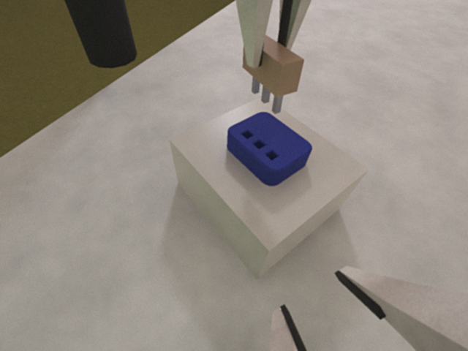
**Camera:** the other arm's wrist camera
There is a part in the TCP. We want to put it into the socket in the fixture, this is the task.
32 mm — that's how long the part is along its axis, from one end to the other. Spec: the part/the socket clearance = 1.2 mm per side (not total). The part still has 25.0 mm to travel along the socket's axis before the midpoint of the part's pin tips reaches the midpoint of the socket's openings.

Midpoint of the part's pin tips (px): [265, 101]
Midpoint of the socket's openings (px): [259, 144]
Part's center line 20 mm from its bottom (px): [269, 69]
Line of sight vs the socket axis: 46 deg
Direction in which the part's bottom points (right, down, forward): [0.00, 0.66, 0.75]
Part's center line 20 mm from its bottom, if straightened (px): [270, 70]
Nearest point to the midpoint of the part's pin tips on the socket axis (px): [265, 113]
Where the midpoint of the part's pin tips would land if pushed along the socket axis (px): [259, 132]
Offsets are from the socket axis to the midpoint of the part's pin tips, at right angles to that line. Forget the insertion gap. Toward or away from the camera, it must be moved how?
Toward the camera
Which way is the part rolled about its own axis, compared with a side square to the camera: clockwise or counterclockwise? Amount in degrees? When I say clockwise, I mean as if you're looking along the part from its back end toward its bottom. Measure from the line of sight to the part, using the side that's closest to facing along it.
36 deg counterclockwise
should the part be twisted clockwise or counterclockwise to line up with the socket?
counterclockwise
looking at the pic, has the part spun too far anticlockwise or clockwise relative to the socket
clockwise
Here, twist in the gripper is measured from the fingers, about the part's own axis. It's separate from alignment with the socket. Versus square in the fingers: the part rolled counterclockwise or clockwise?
Clockwise
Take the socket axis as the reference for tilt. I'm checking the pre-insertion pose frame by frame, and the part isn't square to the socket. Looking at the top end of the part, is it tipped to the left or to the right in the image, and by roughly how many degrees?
To the left, about 3°
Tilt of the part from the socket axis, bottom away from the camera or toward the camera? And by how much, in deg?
2 deg toward
